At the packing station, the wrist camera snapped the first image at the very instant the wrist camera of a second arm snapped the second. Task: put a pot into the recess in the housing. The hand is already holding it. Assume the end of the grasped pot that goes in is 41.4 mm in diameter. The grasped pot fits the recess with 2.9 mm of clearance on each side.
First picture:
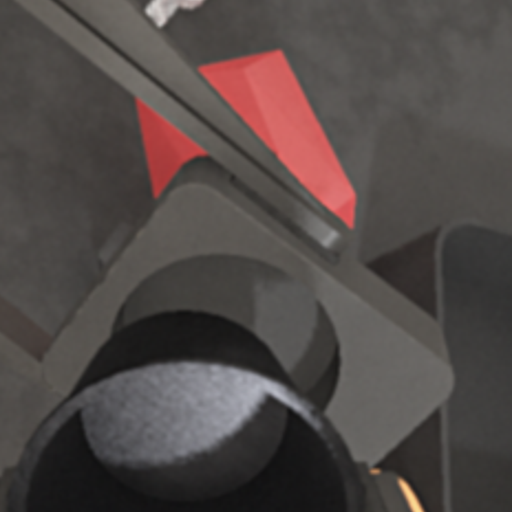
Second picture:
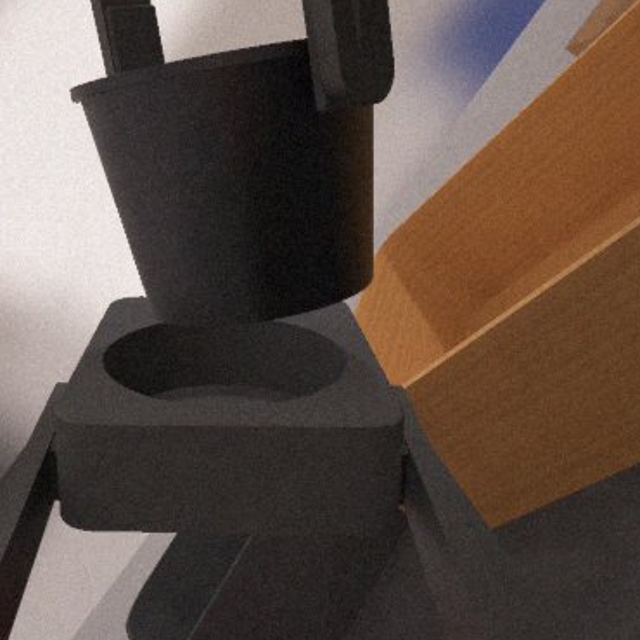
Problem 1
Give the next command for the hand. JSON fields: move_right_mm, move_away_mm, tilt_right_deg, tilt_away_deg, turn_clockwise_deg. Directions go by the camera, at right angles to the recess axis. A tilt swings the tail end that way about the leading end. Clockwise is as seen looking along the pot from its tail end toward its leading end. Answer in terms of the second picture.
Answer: {"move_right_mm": -6.7, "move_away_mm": 2.6, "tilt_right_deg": 10, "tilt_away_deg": -2, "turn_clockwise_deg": 0}
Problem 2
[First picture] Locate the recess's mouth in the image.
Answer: [222, 361]
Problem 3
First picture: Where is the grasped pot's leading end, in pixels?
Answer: [184, 410]
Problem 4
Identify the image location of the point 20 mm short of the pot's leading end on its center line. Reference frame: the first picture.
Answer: [185, 460]
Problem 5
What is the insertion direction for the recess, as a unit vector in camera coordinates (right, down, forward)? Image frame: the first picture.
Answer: [0.14, -0.45, 0.88]
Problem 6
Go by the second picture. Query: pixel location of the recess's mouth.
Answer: [224, 354]
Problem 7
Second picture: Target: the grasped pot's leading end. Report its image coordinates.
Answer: [260, 290]
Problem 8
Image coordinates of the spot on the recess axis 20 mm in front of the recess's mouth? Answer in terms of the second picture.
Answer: [224, 254]
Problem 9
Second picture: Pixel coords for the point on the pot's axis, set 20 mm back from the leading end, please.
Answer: [243, 184]
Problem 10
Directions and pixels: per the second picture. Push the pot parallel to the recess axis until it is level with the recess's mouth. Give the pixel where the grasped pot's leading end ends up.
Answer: [259, 359]
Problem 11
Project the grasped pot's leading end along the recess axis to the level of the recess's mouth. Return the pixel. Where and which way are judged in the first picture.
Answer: [192, 375]
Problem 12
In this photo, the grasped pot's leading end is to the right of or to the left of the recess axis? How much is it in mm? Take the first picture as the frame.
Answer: 5.4 mm left
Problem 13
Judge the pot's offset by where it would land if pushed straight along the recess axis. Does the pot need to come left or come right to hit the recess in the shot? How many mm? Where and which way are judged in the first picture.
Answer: Right, 5.4 mm
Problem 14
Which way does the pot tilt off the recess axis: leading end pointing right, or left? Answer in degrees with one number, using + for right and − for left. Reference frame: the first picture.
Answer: -6
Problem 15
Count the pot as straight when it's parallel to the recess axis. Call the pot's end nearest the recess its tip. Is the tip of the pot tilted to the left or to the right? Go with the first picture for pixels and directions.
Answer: The tip is tilted to the left.
